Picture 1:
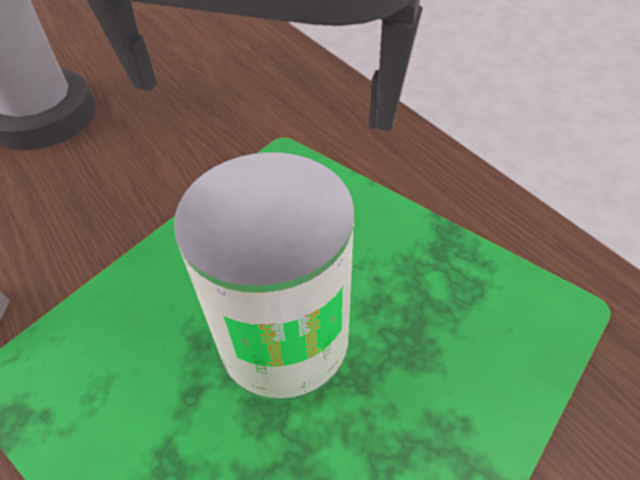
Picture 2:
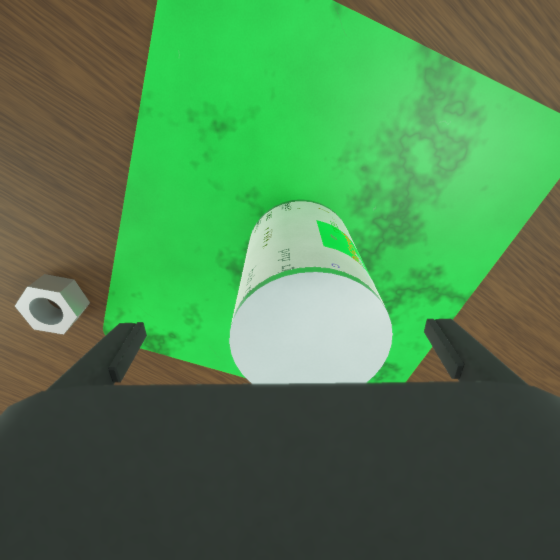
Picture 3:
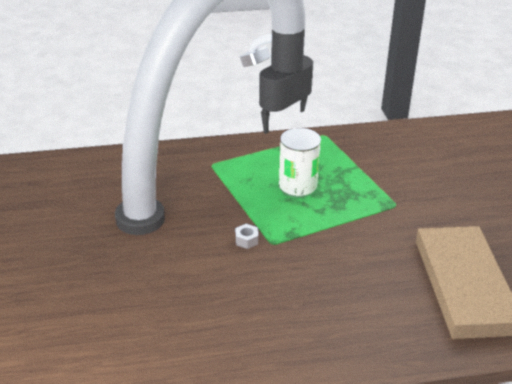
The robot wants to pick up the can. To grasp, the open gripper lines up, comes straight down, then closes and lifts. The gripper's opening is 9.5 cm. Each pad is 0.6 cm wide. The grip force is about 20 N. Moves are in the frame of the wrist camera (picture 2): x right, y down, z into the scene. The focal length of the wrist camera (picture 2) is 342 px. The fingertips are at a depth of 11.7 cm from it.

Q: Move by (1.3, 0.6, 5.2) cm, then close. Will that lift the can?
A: Yes.

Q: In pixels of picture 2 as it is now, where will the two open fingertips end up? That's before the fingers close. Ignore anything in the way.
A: (212, 325) and (404, 323)

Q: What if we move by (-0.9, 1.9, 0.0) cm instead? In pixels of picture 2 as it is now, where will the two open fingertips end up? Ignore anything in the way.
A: (119, 383) and (397, 380)

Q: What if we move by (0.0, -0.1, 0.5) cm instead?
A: (151, 323) and (418, 320)
